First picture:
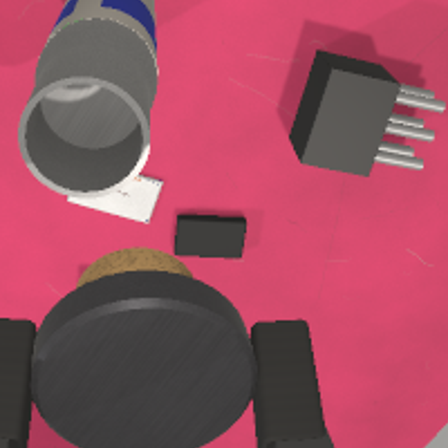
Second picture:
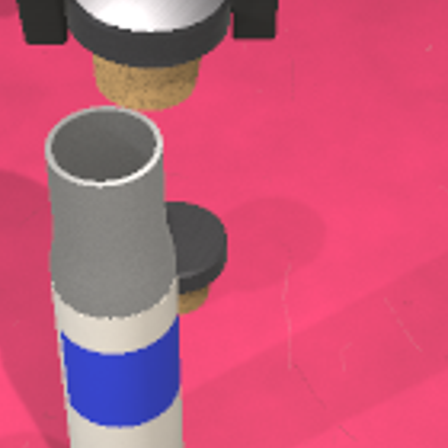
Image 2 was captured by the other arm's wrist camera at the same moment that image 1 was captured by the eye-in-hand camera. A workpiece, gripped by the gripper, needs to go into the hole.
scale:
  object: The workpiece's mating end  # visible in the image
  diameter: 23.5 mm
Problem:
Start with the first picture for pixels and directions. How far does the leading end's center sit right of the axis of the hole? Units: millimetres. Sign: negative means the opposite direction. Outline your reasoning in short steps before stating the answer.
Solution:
Leading end at [136, 298], hole at [83, 139]
Gap along the axis ≈ 33.8 mm
Pushed straight in, it lands at [138, 209]
Its miss has a component of 62.3 px right
Scale that way ≈ 4.83 px/mm
Offset = 62.3 / 4.83 = 12.9 mm
Answer: 12.9

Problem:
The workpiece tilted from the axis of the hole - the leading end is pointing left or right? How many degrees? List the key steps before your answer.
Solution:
Leading end at [136, 298]
20 mm back along its center line: [143, 371]
If it were straight, that would be at [134, 370]
The difference has a component of 9.0 px right
At about 6.75 px/mm, that's 9.0 / 6.75 = 1.3 mm
Its tail end leans asin(1.3 / 20) = 4° that way, so its leading end points left
Answer: Left, 4 degrees

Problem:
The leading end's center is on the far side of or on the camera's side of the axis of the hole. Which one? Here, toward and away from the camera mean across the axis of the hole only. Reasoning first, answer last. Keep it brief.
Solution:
The first picture: leading end at [136, 298], hole at [83, 139]
The second picture: leading end at [146, 77], hole at [103, 145]
Let g be the gap along the axis, d the offset away from the first picture's camera, and s the offset to the right in the first picture
s ≈ 12.9 mm
In the first picture it looks 25.5 mm out along the axis: 0.39 g + 0.92 d - 0.1 s = 25.5
In the second picture it looks 13.3 mm out along the axis: 0.74 g - 0.67 d - 0.13 s = 13.3
Solving: g = 33.7 mm, d = 14.8 mm
Answer: Far side

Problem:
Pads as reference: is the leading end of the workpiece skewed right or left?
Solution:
Left
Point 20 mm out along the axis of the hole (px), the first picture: [74, 181]
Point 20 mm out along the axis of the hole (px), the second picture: [98, 78]
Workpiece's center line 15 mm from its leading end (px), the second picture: [148, 20]
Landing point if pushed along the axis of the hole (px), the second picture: [152, 193]
